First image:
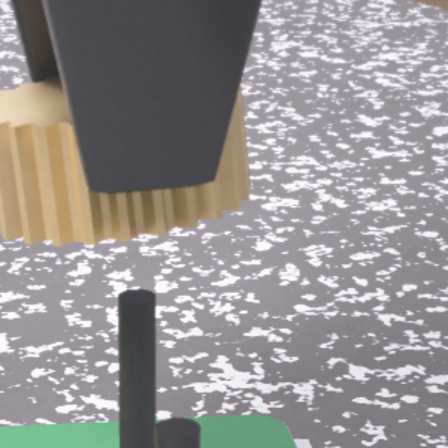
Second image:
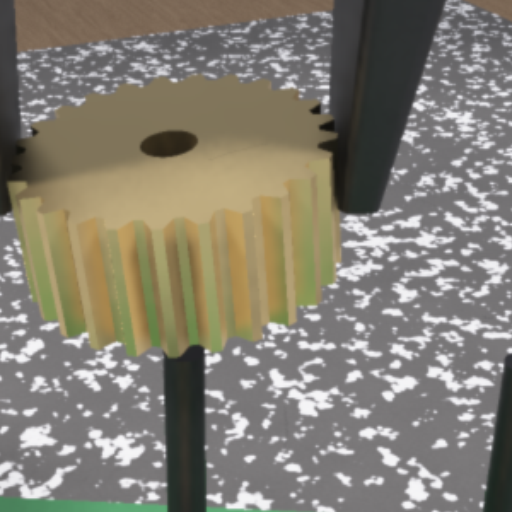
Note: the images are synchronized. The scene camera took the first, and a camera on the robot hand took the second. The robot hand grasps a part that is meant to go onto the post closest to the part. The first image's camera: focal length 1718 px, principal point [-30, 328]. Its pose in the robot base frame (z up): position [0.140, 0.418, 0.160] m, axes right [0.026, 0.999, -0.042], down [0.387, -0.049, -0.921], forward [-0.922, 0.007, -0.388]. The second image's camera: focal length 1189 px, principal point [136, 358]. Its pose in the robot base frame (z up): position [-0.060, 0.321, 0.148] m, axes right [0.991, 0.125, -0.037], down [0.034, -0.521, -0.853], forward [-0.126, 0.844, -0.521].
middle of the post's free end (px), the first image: [136, 295]
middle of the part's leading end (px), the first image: [116, 205]
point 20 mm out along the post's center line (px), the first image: [136, 151]
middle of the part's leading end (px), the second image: [183, 263]
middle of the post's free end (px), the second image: [183, 350]
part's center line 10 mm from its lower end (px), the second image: [173, 185]
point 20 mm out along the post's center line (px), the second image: [181, 196]
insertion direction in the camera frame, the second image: [0.04, 0.85, 0.52]
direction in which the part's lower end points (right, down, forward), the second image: [0.13, 0.80, 0.59]
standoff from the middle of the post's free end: 13.0 mm
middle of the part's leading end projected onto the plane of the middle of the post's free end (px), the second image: [185, 362]
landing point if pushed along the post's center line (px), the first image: [117, 298]

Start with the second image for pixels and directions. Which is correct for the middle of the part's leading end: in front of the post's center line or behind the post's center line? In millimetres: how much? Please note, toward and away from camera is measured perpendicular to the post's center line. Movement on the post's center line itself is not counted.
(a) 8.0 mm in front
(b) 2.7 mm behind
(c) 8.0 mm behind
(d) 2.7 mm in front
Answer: d

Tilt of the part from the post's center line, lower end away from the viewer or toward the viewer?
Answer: away
